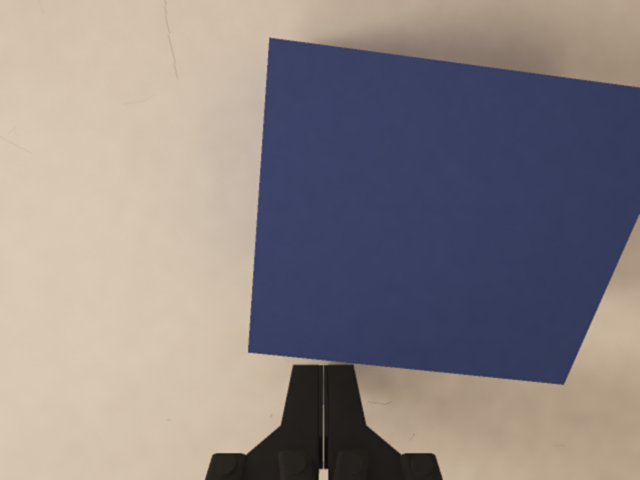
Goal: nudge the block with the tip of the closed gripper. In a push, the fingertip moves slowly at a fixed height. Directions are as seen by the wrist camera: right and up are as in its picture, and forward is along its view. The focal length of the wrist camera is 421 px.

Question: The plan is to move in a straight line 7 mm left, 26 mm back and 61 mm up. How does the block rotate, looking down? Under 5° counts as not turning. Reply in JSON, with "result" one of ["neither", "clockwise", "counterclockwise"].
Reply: {"result": "clockwise"}
